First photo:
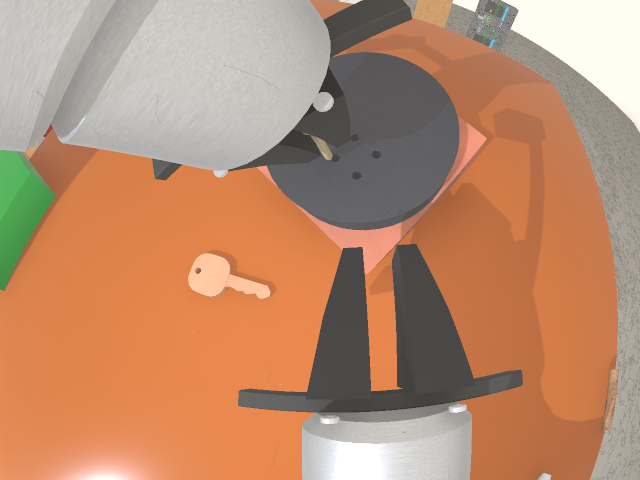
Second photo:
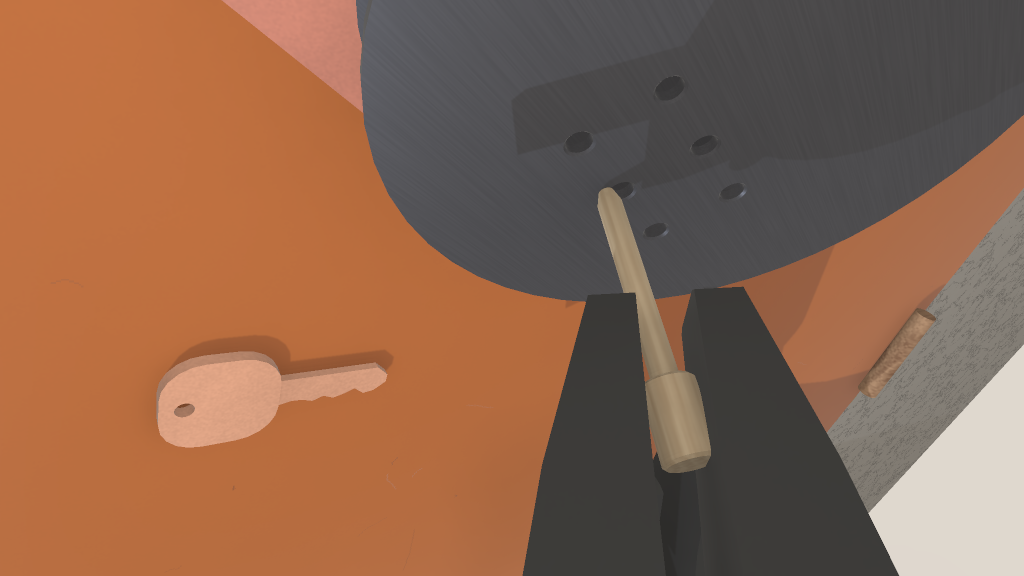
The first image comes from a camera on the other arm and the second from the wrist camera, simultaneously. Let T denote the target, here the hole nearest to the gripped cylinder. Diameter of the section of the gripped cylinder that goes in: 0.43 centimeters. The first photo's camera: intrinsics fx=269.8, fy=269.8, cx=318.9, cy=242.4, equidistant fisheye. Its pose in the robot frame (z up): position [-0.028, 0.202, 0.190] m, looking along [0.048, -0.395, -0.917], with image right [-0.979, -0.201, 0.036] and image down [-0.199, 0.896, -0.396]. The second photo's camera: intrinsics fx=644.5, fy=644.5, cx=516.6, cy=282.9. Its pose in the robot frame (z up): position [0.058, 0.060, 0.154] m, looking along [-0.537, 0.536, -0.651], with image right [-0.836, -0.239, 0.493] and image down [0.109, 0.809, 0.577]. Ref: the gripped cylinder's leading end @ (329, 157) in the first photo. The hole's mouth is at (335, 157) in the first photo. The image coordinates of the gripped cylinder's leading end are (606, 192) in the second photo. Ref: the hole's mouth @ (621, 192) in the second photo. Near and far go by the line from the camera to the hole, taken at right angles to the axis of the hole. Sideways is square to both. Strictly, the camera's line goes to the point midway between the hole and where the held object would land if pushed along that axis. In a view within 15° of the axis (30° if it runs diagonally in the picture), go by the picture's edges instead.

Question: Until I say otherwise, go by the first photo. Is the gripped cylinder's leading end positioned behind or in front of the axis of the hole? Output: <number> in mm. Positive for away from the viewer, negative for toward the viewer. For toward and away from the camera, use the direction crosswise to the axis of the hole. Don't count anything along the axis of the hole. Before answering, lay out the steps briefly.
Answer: The first photo: tip at (329, 157), hole at (335, 157)
The second photo: tip at (606, 192), hole at (621, 192)
Let g be the gap along the axis, d the offset away from the first photo's camera, and s the offset to the right in the first photo
s ≈ -2.8 mm
In the first photo it looks 1.3 mm out along the axis: 0.46 g + 0.89 d + 0.02 s = 1.3
In the second photo it looks -0.9 mm out along the axis: 0.79 g - 0.61 d + 0.07 s = -0.9
Solving: g = 0.2 mm, d = 1.4 mm
Answer: 1.4
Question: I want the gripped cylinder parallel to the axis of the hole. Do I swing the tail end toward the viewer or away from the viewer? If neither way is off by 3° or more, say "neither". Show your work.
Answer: Tip at (329, 157)
20 mm back along its center line: (320, 142)
If it were straight, that would be at (319, 141)
The difference has a component of 1.2 px toward the viewer
At about 1.76 px/mm, that's 1.2 / 1.76 = 0.7 mm
Its tail end leans asin(0.7 / 20) = 2° that way, so its tip points away from the viewer
Answer: neither
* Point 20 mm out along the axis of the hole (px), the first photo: (326, 141)
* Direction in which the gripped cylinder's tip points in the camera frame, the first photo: [0.26, 0.08, 0.96]
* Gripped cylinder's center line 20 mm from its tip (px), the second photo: (636, 289)
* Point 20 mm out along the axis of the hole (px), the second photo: (654, 285)
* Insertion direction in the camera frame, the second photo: [-0.17, -0.82, 0.54]
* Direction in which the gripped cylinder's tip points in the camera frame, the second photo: [-0.17, -0.84, 0.51]
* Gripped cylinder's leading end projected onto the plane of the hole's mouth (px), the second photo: (605, 191)
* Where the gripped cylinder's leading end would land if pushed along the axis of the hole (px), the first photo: (329, 158)
